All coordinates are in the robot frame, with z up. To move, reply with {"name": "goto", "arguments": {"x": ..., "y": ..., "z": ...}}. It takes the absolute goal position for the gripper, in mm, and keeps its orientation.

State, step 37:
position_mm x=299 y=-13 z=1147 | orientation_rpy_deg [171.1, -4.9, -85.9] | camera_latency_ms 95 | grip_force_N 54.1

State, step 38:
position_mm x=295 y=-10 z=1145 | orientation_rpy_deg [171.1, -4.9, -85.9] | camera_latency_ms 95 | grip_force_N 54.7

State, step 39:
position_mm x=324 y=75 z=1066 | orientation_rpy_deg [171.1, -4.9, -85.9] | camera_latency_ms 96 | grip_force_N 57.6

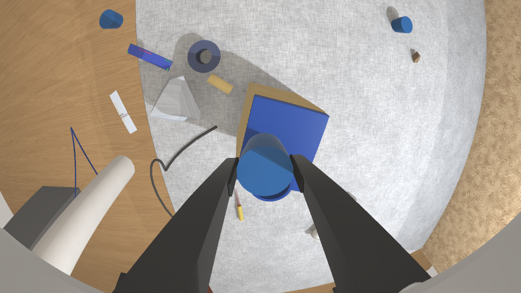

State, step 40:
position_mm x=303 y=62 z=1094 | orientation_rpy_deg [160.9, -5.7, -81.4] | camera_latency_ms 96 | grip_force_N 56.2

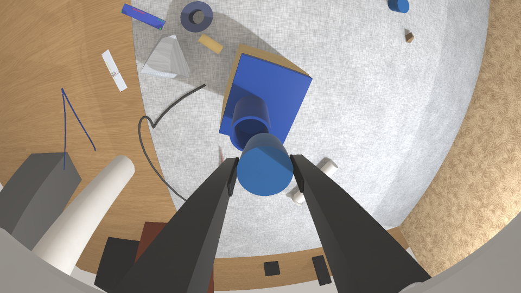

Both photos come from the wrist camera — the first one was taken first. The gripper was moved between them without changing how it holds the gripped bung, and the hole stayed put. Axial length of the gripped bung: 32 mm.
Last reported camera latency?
96 ms
